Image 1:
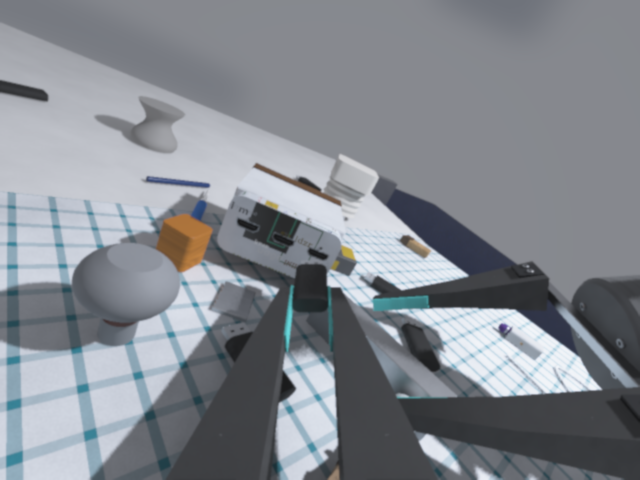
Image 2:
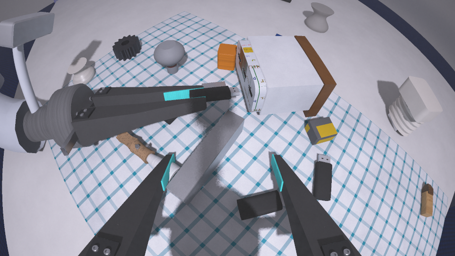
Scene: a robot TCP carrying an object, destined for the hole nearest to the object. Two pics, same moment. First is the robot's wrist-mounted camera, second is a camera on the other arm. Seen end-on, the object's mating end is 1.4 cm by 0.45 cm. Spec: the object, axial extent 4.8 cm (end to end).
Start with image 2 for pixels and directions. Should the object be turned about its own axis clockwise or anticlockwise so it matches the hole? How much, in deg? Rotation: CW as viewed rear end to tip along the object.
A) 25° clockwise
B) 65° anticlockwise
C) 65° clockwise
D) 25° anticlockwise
A
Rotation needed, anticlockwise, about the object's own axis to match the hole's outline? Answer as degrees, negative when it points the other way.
-25
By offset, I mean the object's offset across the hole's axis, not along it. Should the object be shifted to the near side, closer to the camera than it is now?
Yes
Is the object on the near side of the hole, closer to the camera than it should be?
No
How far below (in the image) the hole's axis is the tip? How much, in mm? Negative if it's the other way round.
-1.0
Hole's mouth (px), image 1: [317, 254]
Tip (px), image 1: [311, 263]
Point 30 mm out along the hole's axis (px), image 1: [317, 276]
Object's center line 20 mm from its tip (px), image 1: [311, 278]
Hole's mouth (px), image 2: [250, 91]
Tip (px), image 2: [238, 91]
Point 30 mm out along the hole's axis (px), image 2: [219, 94]
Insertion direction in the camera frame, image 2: [0.99, -0.12, 0.12]
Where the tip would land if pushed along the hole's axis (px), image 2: [249, 90]
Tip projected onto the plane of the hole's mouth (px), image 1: [312, 255]
